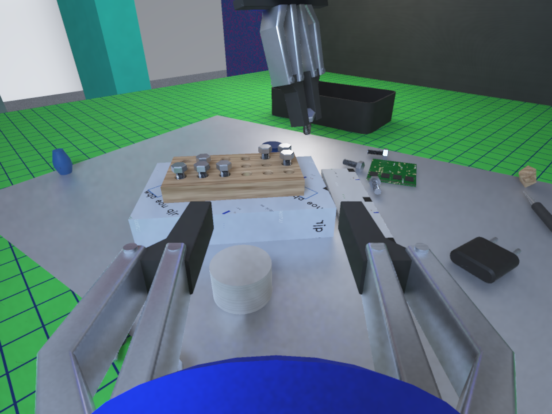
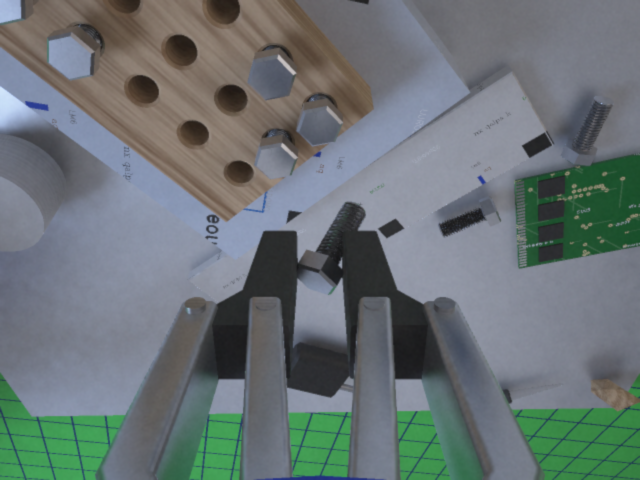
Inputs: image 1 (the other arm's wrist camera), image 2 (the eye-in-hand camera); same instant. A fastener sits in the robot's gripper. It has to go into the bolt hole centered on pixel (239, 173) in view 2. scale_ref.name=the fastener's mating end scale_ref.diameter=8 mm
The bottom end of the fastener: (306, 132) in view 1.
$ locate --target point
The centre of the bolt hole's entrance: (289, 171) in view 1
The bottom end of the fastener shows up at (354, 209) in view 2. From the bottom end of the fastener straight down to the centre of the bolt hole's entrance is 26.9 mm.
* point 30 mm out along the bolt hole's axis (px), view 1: (289, 141)
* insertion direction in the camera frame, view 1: [0.01, 0.86, 0.52]
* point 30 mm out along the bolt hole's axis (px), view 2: (228, 228)
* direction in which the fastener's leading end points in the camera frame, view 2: [0.45, -0.76, 0.47]
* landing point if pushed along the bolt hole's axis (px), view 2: (350, 161)
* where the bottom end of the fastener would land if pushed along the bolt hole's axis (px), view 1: (305, 157)

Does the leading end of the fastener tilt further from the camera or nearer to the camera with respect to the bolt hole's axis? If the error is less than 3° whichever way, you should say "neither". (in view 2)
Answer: nearer

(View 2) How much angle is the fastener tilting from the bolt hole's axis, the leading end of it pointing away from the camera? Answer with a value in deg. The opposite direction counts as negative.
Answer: -19.6

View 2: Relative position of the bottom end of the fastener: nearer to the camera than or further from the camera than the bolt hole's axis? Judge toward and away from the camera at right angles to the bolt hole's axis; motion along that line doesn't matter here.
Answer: nearer

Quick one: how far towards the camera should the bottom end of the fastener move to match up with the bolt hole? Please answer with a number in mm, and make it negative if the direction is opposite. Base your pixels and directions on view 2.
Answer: -8

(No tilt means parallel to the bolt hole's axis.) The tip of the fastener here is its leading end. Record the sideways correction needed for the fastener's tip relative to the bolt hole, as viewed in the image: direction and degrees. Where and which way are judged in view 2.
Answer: Left, 25.3°

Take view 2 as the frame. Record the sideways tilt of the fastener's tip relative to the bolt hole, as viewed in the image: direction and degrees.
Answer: Right, 25.3°

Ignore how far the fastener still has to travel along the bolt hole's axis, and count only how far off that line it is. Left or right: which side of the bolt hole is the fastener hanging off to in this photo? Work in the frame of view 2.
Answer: right

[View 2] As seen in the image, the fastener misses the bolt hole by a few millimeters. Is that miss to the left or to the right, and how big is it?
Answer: To the right, 38 mm

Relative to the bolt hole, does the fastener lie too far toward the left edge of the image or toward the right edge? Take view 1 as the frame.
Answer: It lies too far toward the right edge.

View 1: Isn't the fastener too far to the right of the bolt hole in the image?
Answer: Yes
